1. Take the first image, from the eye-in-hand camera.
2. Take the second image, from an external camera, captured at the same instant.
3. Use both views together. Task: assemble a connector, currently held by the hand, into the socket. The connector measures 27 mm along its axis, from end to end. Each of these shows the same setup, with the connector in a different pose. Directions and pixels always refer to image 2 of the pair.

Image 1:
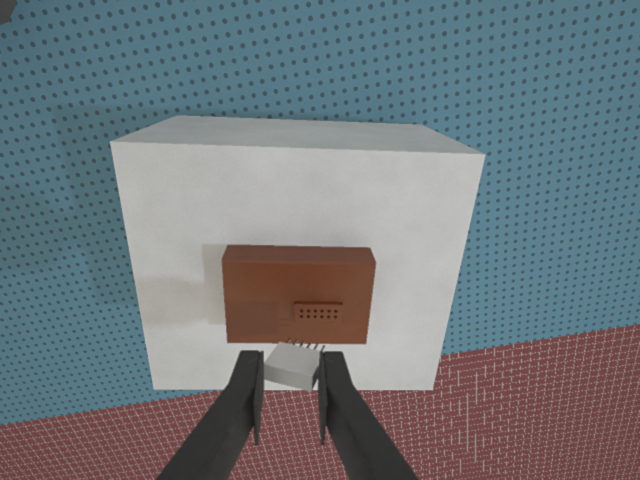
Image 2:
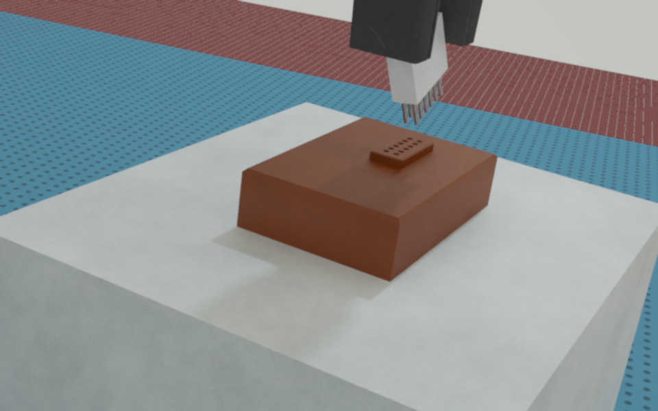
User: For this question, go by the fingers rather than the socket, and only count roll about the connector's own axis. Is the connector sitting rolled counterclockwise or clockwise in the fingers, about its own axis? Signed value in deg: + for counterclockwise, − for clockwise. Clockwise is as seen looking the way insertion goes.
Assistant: -1

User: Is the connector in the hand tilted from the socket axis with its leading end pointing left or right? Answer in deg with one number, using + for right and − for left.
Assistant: +15

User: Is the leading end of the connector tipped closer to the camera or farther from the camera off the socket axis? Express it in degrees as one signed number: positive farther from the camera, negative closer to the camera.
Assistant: +15
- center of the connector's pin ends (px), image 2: (423, 108)
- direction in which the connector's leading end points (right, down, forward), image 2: [0.16, 0.81, 0.57]

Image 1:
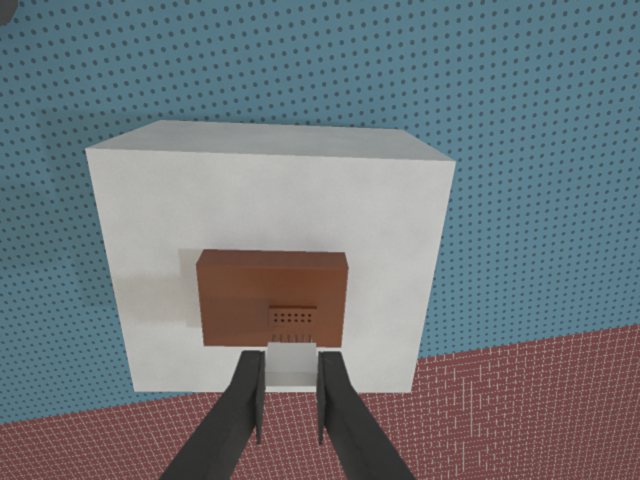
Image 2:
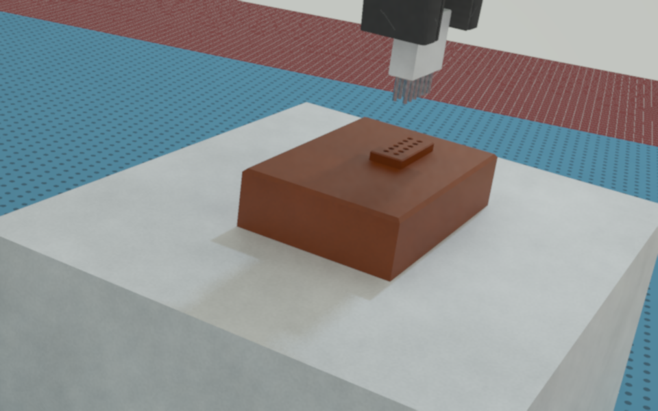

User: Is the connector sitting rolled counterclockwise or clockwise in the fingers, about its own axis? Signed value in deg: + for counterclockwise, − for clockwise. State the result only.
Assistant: 0

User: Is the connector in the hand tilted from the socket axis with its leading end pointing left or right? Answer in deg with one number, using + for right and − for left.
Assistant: 0

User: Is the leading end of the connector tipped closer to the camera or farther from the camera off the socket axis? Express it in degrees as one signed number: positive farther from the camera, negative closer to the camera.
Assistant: 0
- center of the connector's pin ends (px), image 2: (411, 96)
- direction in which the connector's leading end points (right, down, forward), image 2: [-0.13, 0.92, 0.38]

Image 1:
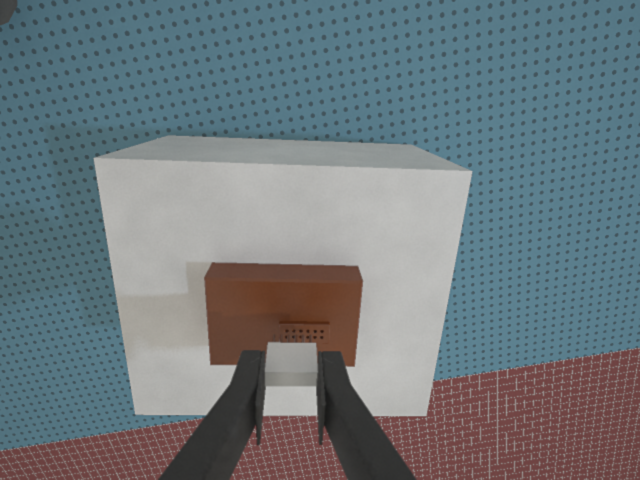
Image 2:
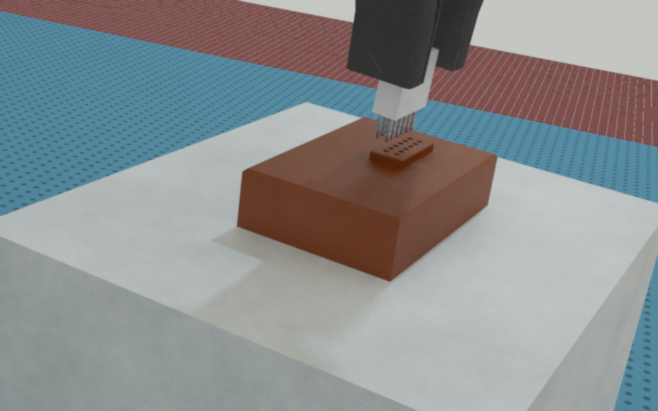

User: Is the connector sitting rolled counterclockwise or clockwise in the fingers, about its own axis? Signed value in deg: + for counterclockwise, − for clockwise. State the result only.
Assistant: 0

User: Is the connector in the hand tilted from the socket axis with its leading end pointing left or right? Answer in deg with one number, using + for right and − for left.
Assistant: -3

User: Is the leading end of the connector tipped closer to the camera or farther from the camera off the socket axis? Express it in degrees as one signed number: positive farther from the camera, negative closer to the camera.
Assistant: +1
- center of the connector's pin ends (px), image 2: (394, 133)
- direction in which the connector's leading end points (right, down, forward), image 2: [-0.18, 0.90, 0.40]

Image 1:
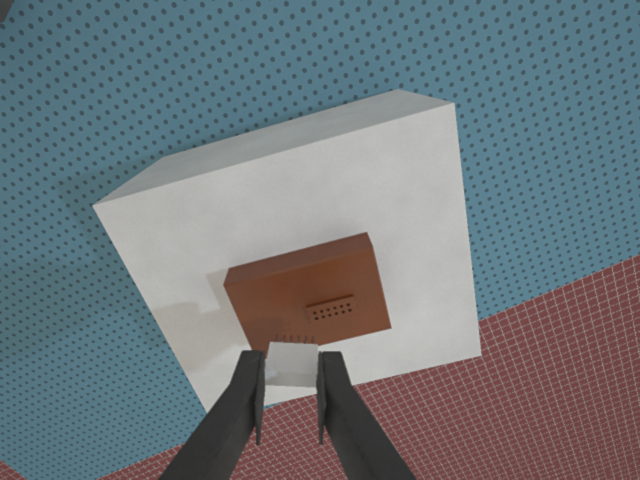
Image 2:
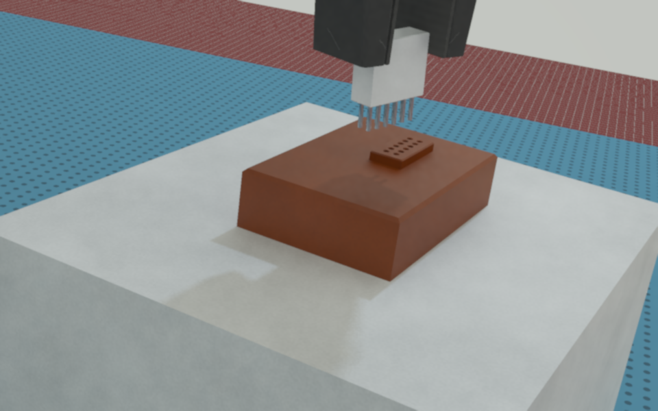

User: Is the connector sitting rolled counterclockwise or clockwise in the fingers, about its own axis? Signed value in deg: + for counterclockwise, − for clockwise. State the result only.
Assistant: 0

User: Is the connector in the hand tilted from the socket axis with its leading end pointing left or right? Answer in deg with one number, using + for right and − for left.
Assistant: +3

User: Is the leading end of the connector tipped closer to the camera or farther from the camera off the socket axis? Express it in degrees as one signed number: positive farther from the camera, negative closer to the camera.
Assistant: +2
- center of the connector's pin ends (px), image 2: (385, 123)
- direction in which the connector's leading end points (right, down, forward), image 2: [-0.06, 0.91, 0.40]
